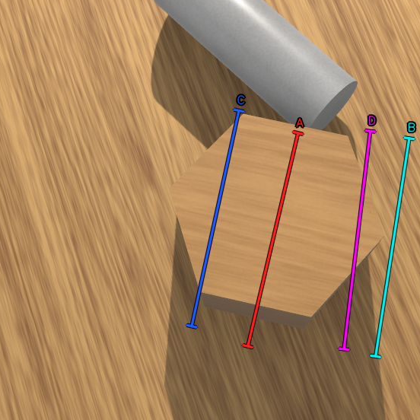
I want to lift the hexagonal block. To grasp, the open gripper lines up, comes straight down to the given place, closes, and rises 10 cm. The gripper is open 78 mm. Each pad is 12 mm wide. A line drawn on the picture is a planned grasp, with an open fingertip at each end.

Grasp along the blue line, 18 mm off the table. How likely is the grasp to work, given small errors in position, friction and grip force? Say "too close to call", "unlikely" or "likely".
likely
